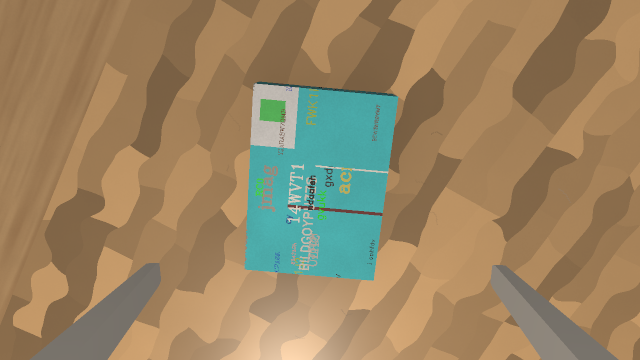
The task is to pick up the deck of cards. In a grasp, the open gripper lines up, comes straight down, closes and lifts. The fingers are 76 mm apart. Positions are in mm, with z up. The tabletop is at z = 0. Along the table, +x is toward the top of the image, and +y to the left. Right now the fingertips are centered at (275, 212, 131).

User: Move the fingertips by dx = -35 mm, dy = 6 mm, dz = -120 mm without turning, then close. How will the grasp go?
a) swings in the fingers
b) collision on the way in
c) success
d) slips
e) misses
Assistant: c
